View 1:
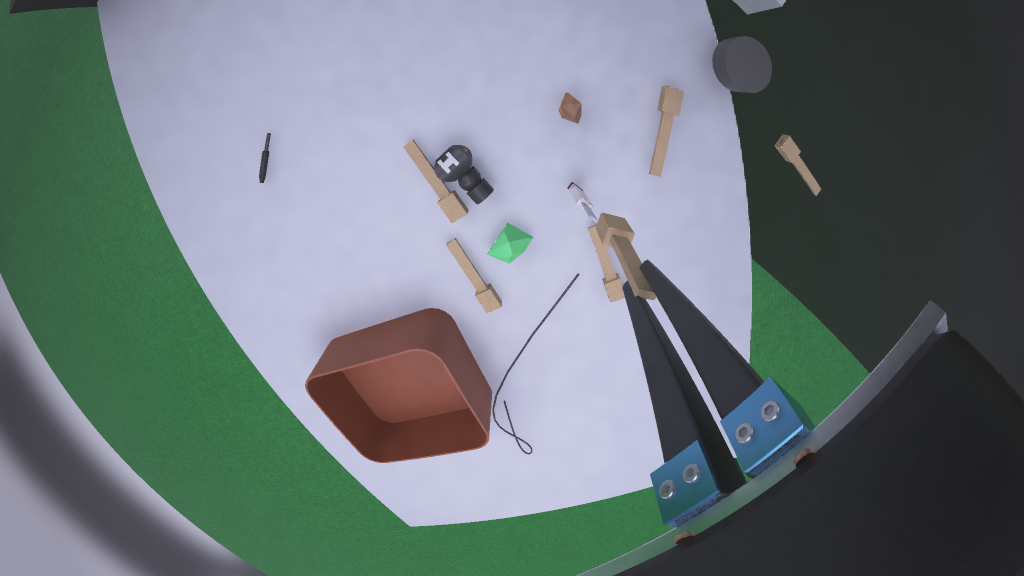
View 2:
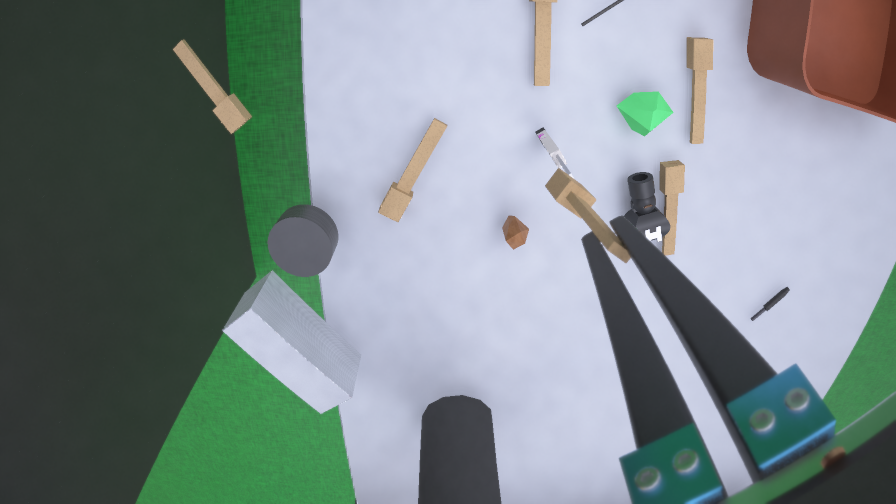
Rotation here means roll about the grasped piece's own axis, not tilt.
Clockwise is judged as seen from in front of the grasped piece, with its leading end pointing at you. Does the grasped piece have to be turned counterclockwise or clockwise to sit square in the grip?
Counterclockwise
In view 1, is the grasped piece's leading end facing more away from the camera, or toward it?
Away
